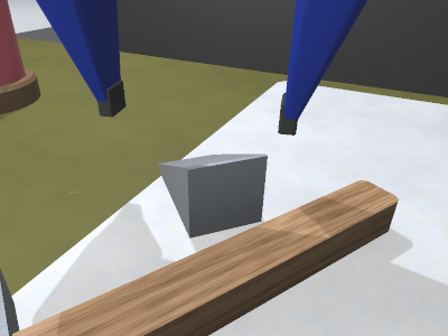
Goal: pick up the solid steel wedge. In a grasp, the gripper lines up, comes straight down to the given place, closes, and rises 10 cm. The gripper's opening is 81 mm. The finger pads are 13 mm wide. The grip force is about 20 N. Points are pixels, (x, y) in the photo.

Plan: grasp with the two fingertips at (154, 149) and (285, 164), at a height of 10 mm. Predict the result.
It slips out of the fingers as they lift.
